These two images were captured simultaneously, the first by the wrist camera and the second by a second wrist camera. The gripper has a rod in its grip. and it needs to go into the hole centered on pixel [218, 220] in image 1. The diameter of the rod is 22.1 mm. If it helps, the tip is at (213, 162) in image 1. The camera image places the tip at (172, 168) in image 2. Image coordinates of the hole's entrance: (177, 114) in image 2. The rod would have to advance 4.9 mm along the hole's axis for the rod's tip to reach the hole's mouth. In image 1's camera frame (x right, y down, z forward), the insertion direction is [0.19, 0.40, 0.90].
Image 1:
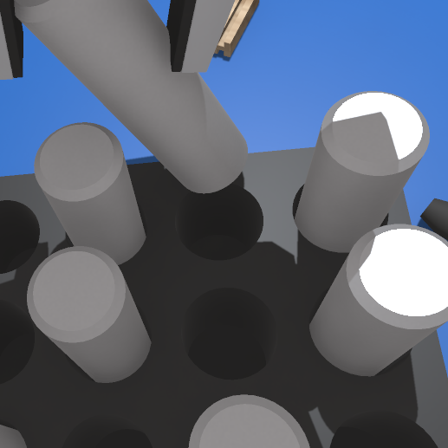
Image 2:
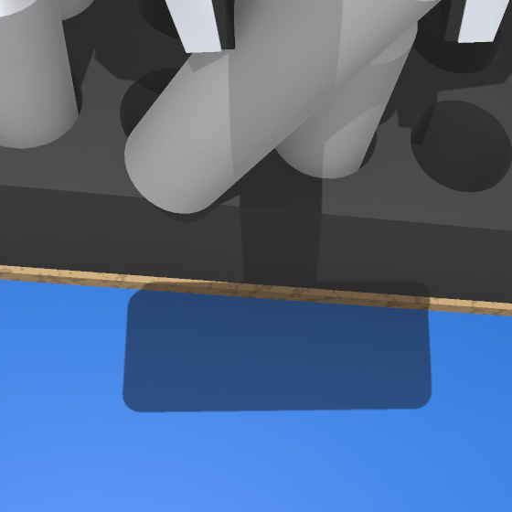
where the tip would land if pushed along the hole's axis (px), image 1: (213, 170)
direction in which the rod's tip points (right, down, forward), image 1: [0.55, 0.36, 0.76]
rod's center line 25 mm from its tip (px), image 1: (177, 119)

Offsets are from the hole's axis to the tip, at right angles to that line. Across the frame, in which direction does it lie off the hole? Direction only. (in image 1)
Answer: left

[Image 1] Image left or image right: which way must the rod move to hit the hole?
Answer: Image right
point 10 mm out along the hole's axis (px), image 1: (218, 204)
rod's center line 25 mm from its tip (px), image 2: (222, 114)

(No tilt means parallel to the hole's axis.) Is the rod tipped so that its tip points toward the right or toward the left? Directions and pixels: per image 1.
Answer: Its tip points toward the right.

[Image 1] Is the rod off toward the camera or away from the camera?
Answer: away from the camera

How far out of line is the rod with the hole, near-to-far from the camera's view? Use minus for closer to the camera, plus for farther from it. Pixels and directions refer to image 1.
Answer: +17 mm
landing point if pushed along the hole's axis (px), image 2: (171, 179)
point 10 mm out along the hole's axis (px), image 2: (178, 88)
